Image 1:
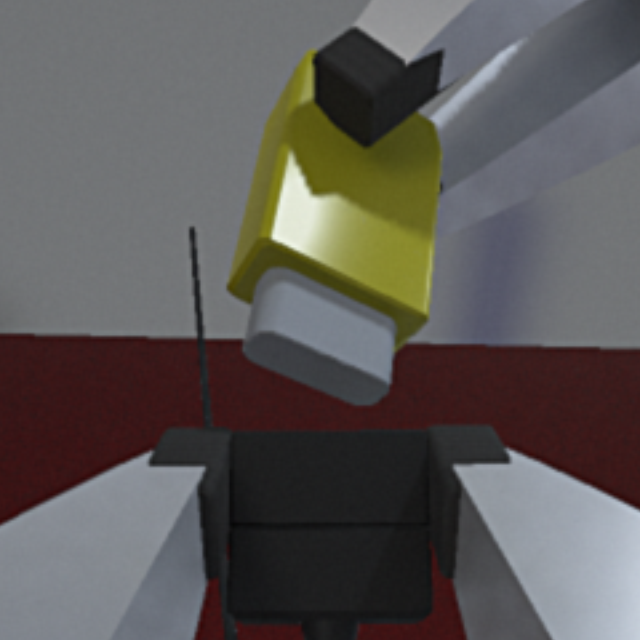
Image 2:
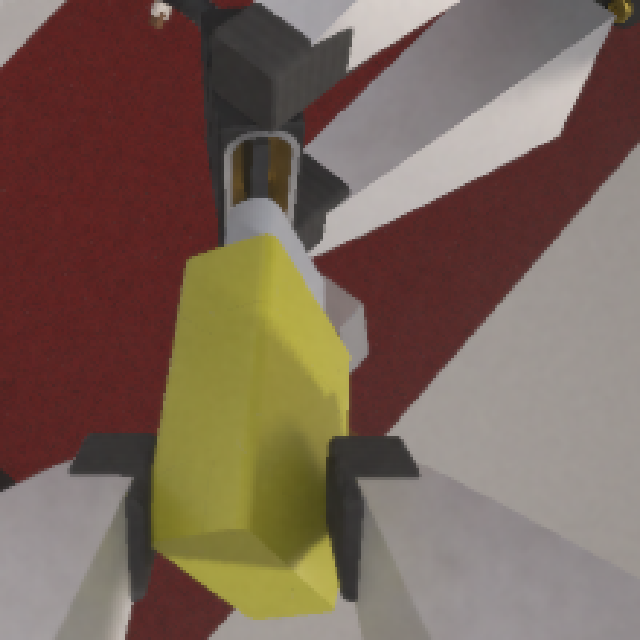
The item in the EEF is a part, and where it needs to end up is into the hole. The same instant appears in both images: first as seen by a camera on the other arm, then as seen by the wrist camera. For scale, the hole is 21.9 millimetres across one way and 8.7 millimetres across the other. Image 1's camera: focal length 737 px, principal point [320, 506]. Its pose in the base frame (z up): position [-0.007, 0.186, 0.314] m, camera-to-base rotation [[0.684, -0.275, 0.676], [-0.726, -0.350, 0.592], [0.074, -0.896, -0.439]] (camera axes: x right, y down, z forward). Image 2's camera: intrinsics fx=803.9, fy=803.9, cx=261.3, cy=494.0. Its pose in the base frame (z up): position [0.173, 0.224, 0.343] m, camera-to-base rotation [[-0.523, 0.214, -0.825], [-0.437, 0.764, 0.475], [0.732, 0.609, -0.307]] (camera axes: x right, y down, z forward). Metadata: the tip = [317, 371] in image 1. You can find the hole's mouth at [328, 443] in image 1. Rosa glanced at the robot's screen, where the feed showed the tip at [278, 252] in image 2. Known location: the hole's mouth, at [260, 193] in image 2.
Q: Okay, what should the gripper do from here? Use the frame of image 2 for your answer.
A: Swing the part's tail end 11.4 degrees right and 9.5 degrees away from the camera, pivoting on its tip. Turn it 28.2 degrees clockwise, as seen from its tail end. Shift the part 1.1 mm left and 1.7 mm toward the camera. Then push it straight in.
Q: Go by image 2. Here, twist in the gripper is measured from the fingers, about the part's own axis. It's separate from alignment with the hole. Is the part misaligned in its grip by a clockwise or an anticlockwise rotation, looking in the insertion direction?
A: Anticlockwise
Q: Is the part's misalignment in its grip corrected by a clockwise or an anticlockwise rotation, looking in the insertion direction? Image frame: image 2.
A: Clockwise
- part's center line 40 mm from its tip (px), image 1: [349, 167]
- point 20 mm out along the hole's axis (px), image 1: [328, 308]
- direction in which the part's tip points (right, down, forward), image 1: [-0.13, 0.90, -0.43]
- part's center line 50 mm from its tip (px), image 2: [250, 561]
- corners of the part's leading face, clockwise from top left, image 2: [220, 208], [270, 190], [330, 291], [285, 305]
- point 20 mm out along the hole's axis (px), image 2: [280, 304]
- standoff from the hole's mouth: 9.9 mm
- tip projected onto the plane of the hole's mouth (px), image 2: [268, 199]
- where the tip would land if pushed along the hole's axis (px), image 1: [317, 440]
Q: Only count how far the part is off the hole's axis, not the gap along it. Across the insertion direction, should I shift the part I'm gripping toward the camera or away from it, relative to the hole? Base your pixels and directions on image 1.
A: I should shift it away from the camera.
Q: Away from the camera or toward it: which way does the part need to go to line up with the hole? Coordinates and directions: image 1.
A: away
